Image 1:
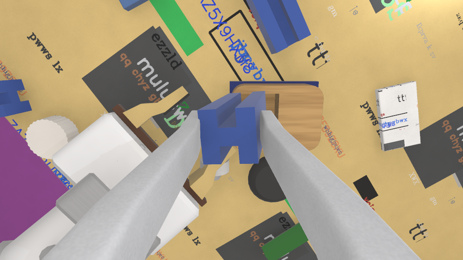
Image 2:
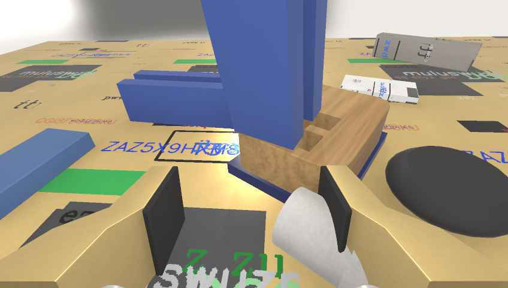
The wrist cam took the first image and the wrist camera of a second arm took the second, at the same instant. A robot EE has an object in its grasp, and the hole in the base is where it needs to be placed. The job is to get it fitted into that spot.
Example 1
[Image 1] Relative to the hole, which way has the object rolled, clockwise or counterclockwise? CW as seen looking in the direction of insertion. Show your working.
Across its tip, its midline runs from [230, 111] to [266, 109]
Matched to the hole, that would run from [230, 109] to [266, 110]
So it's rolled about 5° counterclockwise
Final answer: counterclockwise

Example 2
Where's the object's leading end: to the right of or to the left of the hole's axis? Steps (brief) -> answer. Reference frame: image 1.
Tip at [248, 110], hole at [258, 113]
Gap along the axis ≈ 4.1 mm
Pushed straight in, it lands at [247, 109]
Its miss has a component of 10.7 px left
Scale that way ≈ 1.28 px/mm
Offset = 10.7 / 1.28 = 8.4 mm
Final answer: left

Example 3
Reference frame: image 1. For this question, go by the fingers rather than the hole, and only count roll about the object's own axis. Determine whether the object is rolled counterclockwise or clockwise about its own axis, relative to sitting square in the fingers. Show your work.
Across its tip, its midline runs from [230, 111] to [266, 109]
Square in the fingers, that would run from [230, 109] to [266, 110]
So it's rolled about 5° counterclockwise
Final answer: counterclockwise

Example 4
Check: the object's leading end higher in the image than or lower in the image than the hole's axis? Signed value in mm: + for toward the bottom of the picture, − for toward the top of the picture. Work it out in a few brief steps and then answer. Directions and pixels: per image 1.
Tip at [248, 110], hole at [258, 113]
Gap along the axis ≈ 4.1 mm
Pushed straight in, it lands at [247, 109]
Its miss has a component of 4.4 px toward the top of the picture
Scale that way ≈ 1.26 px/mm
Offset = 4.4 / 1.26 = 3.5 mm
Final answer: -3.5
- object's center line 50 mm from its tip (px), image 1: [237, 123]
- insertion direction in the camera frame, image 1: [0.00, -0.24, 0.97]
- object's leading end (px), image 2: [278, 120]
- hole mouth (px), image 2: [294, 122]
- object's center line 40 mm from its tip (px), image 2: [268, 21]
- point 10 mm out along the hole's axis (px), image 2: [296, 102]
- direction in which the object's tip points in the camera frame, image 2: [0.14, 0.72, 0.67]
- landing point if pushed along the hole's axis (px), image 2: [277, 128]

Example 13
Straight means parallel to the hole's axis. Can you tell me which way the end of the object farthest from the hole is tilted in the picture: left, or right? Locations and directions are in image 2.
Left

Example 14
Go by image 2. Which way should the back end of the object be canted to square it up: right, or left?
It should be canted right.

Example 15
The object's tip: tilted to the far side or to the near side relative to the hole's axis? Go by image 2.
far side

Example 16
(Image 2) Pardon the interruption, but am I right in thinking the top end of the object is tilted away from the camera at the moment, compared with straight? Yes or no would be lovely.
No
